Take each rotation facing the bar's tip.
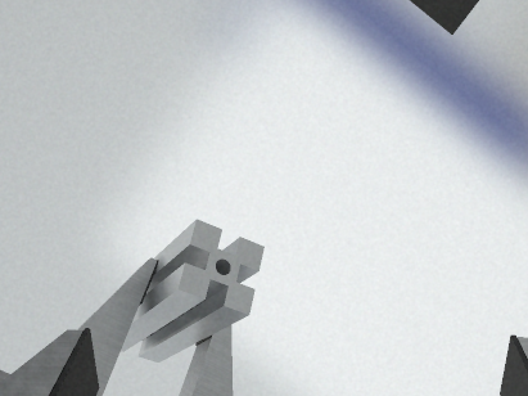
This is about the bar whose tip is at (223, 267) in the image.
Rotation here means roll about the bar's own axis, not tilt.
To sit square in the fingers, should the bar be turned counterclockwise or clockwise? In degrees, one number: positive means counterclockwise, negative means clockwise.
-7
